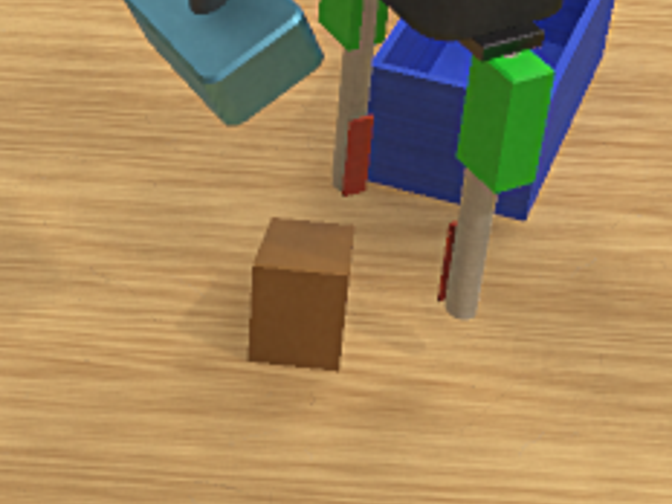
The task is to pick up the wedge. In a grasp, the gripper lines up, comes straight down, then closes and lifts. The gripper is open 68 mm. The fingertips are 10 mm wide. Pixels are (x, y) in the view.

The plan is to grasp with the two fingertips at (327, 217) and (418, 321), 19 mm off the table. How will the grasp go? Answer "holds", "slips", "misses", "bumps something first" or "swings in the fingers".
slips
